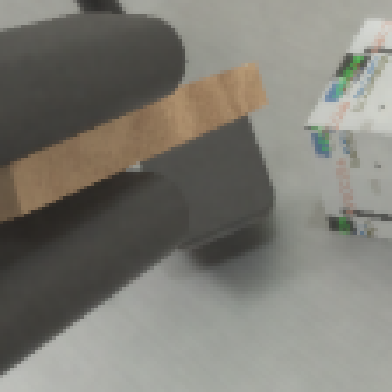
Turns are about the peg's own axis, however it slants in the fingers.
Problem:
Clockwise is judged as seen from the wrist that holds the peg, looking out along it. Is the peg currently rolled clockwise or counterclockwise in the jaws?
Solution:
counterclockwise
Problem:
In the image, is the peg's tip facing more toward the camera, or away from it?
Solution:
away
